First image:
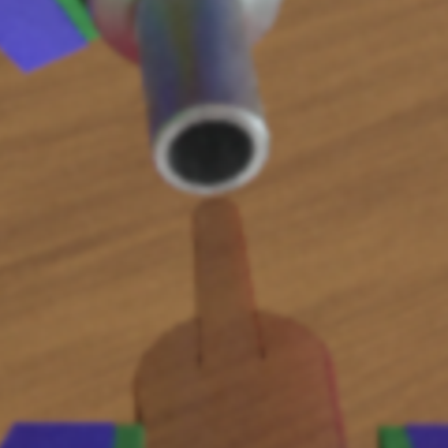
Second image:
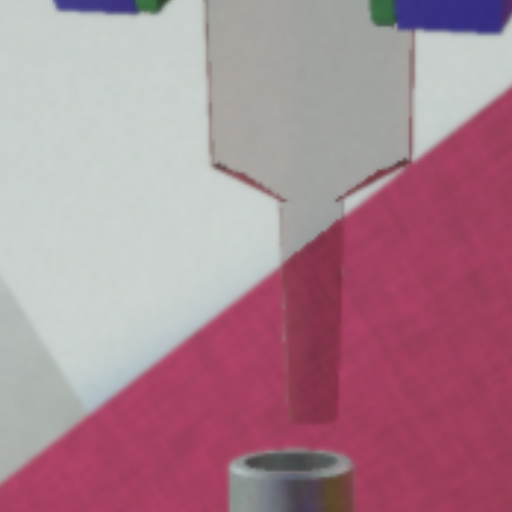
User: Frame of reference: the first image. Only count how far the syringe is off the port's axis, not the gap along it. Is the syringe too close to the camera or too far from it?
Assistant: Too far

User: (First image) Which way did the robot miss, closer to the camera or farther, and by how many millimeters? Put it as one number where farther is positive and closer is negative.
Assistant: +5.4 mm

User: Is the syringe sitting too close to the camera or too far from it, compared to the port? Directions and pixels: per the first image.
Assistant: Too far

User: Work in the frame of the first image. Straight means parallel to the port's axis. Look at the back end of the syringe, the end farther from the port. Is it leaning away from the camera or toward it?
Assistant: Toward it

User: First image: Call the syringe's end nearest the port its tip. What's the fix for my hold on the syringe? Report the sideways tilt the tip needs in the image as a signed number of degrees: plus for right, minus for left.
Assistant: -2°

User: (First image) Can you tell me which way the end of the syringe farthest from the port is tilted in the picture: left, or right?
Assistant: Left
